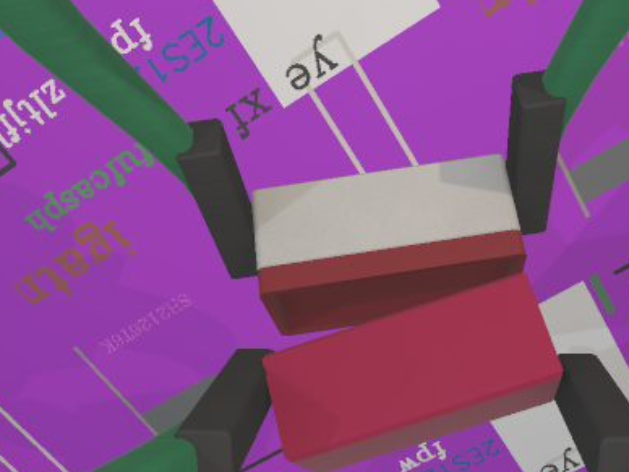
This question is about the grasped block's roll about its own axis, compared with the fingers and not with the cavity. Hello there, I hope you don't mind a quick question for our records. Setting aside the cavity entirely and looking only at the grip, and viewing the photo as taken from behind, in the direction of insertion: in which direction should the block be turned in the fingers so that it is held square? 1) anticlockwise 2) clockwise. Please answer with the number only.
2
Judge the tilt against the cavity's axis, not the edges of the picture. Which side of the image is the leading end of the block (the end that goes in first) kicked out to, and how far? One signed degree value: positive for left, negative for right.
7°
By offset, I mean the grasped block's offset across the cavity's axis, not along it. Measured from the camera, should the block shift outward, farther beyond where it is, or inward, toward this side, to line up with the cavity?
Outward
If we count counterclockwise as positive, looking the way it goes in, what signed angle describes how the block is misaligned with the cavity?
6°
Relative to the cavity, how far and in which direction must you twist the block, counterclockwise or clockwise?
Twist it 6° clockwise.
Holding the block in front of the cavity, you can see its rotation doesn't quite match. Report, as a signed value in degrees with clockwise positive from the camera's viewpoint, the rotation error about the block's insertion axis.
-6 degrees
